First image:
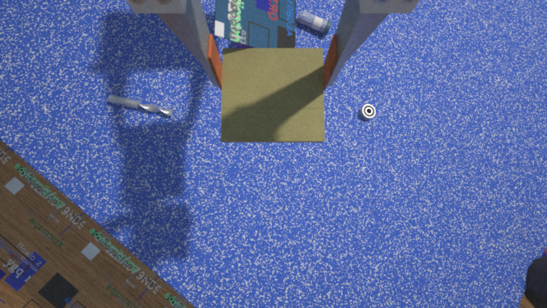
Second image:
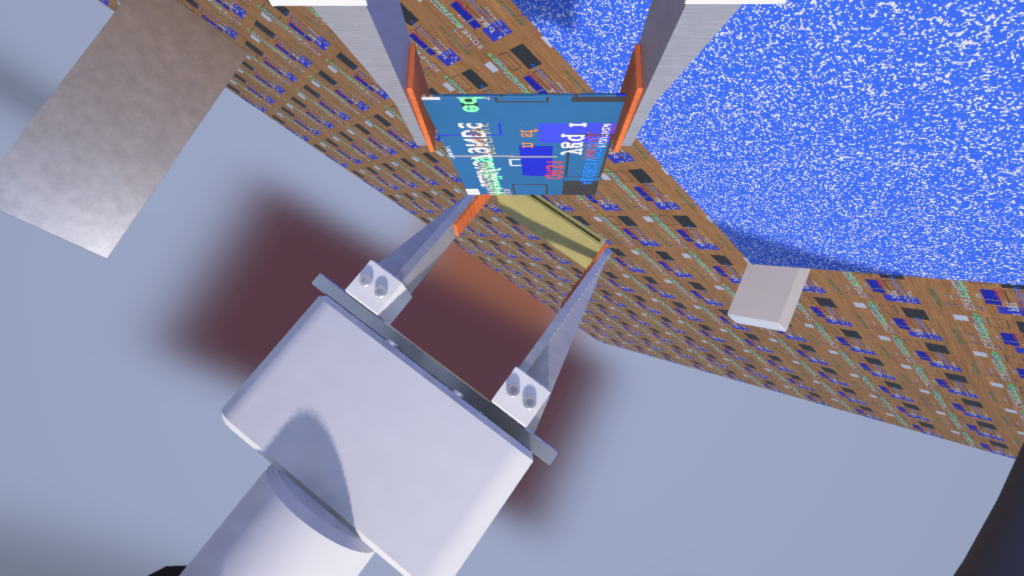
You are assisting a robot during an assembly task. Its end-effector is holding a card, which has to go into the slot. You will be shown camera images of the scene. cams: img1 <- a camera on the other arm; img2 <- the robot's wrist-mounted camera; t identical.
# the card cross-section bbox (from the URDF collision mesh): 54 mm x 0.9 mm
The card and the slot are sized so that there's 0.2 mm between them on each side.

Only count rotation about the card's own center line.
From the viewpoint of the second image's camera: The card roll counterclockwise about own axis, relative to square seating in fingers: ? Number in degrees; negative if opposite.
-1

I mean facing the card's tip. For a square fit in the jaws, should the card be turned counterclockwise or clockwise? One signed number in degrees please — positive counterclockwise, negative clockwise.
-1

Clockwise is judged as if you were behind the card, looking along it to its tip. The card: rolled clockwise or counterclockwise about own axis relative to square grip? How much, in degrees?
Clockwise, 1°
